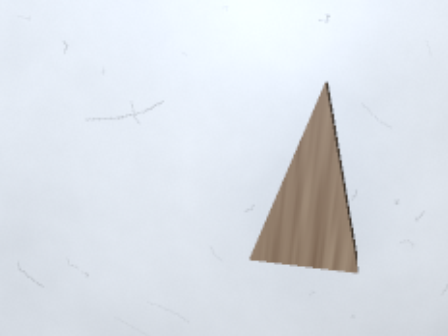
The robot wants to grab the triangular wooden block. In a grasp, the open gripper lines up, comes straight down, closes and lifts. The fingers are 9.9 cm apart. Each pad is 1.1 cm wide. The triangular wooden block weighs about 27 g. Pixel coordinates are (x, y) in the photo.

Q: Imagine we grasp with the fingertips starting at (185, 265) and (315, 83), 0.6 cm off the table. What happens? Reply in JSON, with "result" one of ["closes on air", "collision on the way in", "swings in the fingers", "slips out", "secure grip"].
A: {"result": "collision on the way in"}
